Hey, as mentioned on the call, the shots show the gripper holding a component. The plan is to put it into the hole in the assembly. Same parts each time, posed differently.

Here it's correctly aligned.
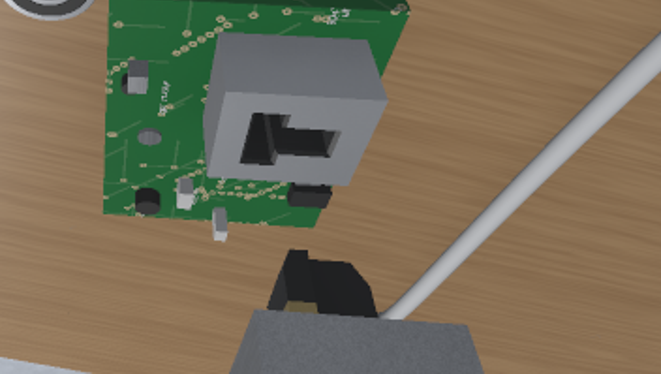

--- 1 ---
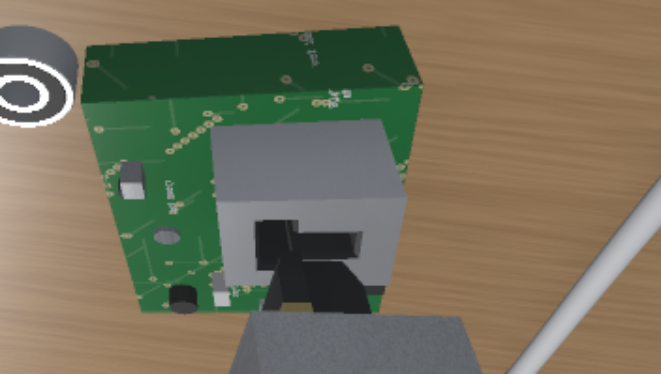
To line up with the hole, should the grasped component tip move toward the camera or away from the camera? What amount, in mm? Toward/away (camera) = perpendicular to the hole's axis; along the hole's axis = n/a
toward, 0.4 mm

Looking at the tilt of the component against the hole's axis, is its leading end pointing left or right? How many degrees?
left, 3°
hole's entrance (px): (307, 246)
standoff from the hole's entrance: 3.4 mm

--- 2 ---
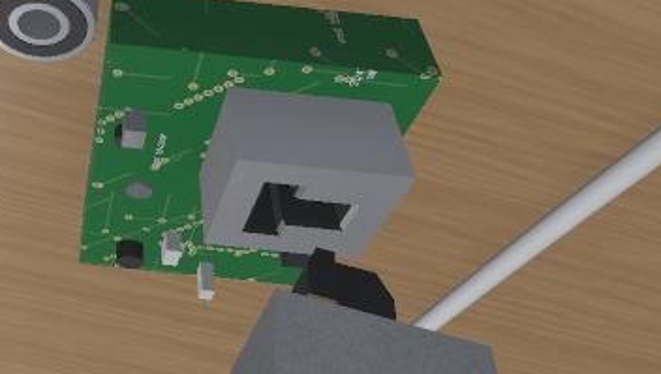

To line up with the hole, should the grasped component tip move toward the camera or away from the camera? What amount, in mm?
toward, 3.6 mm

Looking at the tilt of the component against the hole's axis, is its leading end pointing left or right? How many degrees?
right, 9°
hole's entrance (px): (301, 213)
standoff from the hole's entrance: 9.0 mm

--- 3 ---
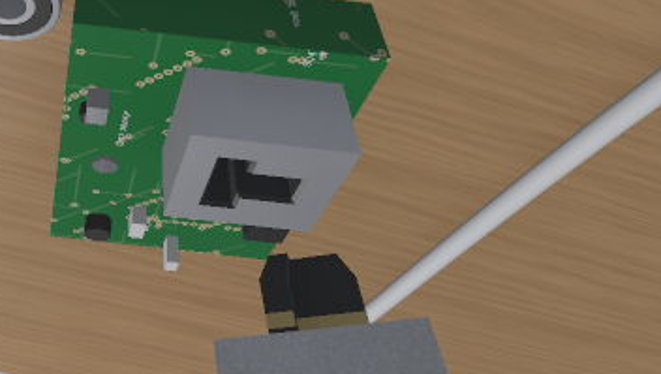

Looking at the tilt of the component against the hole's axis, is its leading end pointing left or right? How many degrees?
left, 4°
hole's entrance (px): (254, 187)
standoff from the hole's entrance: 14.3 mm

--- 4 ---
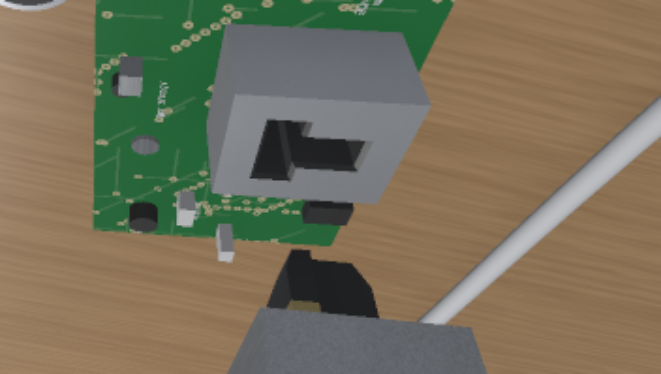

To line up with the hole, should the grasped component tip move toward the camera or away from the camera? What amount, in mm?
toward, 17.0 mm

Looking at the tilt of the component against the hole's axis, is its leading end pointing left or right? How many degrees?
0°
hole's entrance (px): (311, 153)
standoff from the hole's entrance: 11.4 mm

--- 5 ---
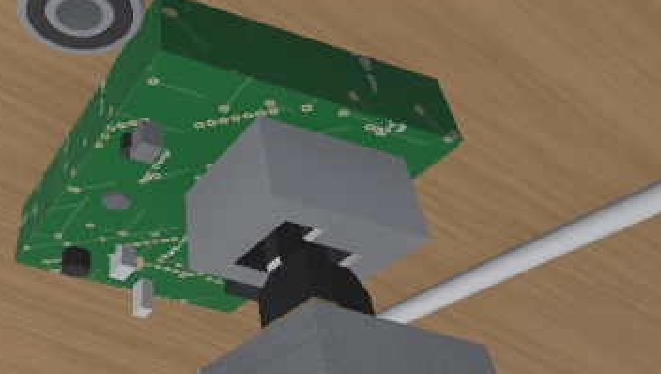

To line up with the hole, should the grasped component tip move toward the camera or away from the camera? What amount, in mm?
away, 1.2 mm

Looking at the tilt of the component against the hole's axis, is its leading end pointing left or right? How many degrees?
0°
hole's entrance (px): (303, 254)
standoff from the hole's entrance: 2.6 mm

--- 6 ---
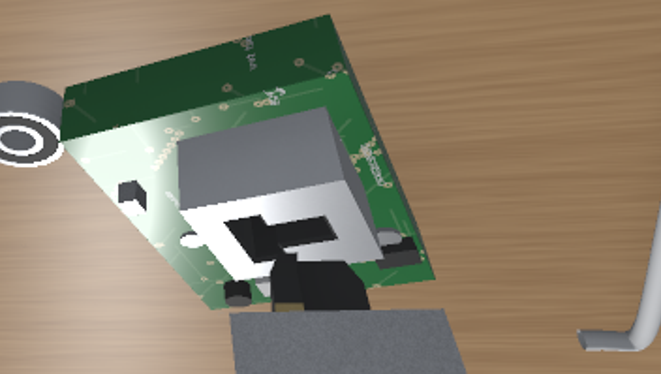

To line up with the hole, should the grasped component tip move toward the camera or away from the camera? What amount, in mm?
away, 5.4 mm

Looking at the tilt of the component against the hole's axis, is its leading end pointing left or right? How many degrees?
left, 1°
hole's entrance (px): (284, 235)
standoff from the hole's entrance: 8.6 mm
